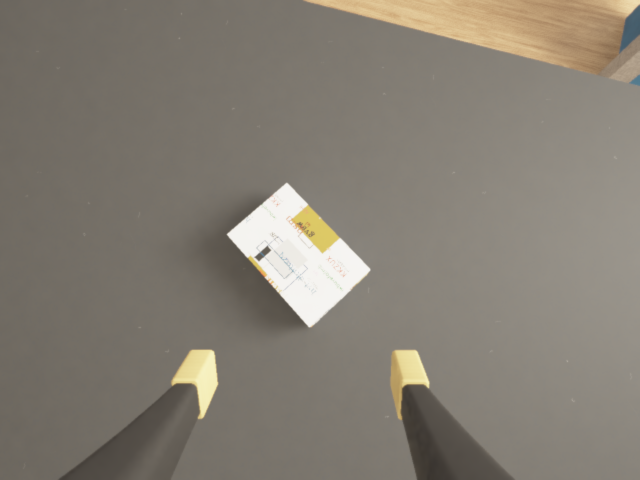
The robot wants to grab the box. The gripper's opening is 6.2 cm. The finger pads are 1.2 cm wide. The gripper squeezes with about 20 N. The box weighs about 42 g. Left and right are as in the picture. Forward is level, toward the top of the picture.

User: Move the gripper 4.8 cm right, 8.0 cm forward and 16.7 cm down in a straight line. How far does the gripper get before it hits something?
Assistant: About 16.0 cm
